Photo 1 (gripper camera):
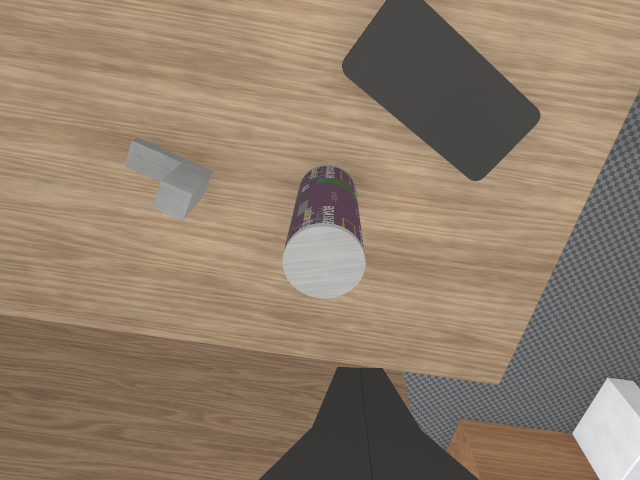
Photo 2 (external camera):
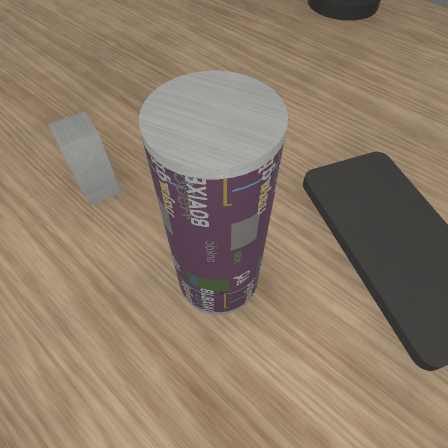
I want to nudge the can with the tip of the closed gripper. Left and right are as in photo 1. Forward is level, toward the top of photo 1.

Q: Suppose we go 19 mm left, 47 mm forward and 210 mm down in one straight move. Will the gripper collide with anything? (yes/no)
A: no
